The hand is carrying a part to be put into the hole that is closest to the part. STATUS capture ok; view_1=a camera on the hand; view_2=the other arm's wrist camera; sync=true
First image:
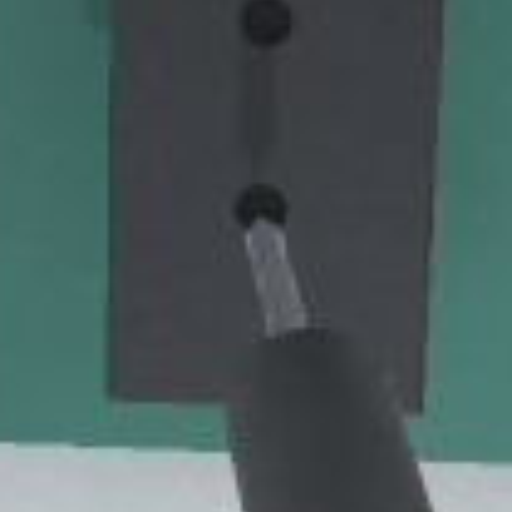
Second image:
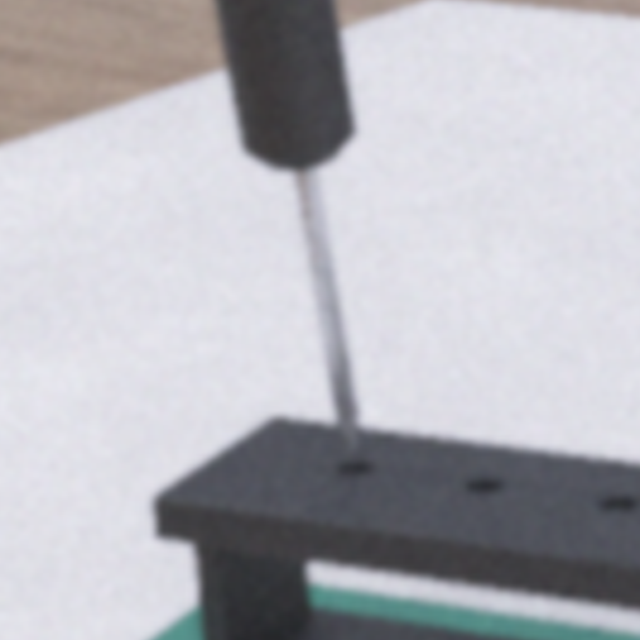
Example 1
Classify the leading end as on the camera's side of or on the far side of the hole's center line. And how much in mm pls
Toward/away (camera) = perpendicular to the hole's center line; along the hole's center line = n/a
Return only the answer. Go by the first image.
0.0 mm
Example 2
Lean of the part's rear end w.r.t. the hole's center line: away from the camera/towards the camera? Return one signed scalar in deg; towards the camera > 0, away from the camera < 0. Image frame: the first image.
-1
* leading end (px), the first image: (259, 219)
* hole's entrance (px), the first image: (260, 209)
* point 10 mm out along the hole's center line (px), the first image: (255, 256)
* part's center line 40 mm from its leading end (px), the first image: (321, 454)
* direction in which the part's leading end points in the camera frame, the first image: [-0.14, -0.42, 0.90]
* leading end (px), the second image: (353, 447)
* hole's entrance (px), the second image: (354, 468)
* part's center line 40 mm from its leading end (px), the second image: (286, 67)
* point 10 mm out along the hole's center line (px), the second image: (348, 373)
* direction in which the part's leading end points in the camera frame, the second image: [0.14, 0.86, 0.49]
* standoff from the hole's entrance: 2.2 mm
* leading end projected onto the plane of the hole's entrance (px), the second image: (354, 468)
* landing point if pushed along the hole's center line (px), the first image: (260, 209)
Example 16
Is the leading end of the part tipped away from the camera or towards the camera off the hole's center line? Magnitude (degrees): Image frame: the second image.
away, 6°
